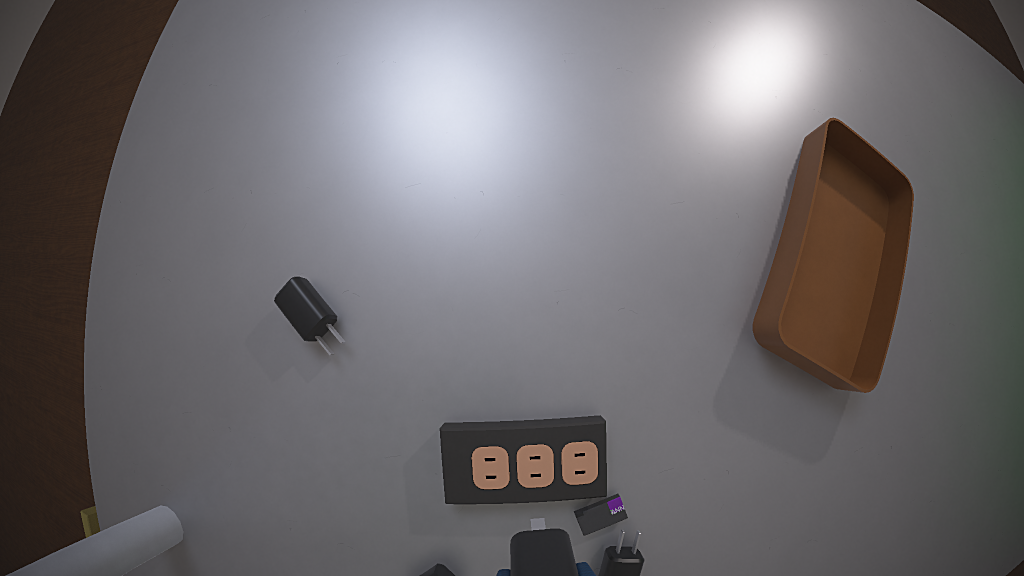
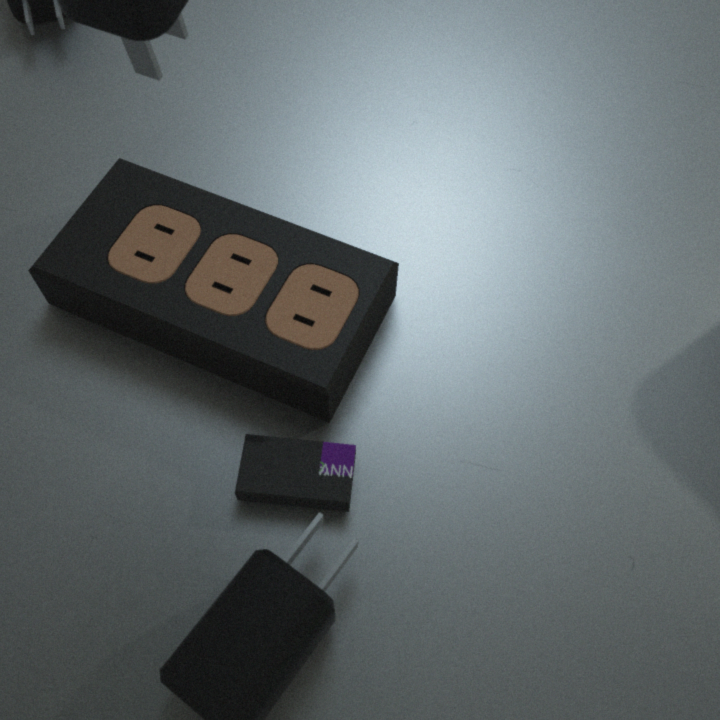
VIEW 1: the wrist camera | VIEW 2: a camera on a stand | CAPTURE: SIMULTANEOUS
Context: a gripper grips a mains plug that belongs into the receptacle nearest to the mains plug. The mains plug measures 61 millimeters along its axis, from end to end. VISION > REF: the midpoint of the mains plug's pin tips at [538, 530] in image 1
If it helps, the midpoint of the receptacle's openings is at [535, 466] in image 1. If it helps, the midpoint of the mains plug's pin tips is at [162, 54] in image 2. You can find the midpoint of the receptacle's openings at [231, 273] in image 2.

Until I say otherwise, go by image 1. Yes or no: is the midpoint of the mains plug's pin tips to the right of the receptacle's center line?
no
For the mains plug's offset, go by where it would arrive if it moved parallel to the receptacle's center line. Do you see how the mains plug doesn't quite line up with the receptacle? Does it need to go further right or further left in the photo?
It needs to go further right.
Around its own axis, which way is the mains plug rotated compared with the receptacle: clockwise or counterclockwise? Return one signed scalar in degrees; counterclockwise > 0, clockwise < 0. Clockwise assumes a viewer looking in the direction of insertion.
+2
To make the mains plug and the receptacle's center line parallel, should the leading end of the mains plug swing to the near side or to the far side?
far side
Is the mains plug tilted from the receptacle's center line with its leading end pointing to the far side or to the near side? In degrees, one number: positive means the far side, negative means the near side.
-8
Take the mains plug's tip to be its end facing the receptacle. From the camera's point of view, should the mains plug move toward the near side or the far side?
Toward the near side.
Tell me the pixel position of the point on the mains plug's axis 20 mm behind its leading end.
[540, 554]
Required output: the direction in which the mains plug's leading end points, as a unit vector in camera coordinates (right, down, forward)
[-0.01, -0.02, 1.00]
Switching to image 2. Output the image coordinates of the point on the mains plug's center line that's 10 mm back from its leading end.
[150, 21]
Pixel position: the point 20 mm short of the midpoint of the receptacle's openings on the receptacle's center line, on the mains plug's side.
[223, 235]
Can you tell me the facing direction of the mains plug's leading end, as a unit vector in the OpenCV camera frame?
[0.03, 0.36, 0.93]
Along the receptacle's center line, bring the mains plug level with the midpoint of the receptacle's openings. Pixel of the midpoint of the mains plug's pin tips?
[219, 280]
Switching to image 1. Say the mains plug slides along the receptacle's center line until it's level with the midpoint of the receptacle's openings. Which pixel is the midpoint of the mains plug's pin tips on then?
[532, 472]
